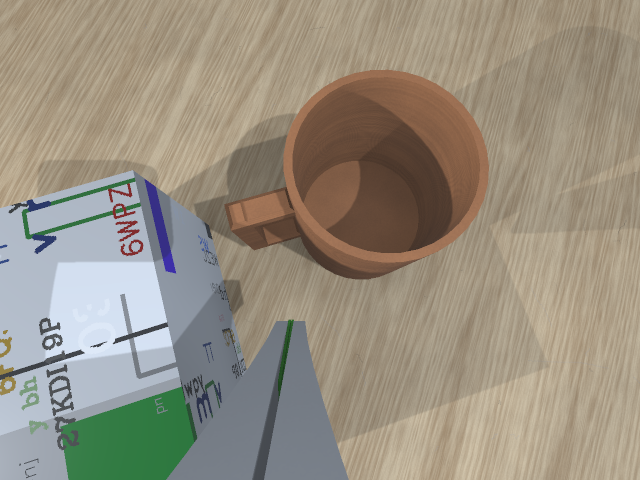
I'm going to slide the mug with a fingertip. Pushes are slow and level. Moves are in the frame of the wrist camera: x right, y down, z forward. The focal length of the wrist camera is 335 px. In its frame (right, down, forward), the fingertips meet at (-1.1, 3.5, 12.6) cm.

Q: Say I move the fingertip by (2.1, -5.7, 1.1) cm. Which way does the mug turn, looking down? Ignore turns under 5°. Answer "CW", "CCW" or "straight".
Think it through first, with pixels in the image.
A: The push goes from (291, 334) to (345, 186).
In the image, it goes mostly up.
The center of mass is at (357, 202). Projected to the push's height, it's at (369, 171).
The push's line passes left of the center of mass.
Pushing up, left of the center of mass, turns it clockwise.
Answer: CW
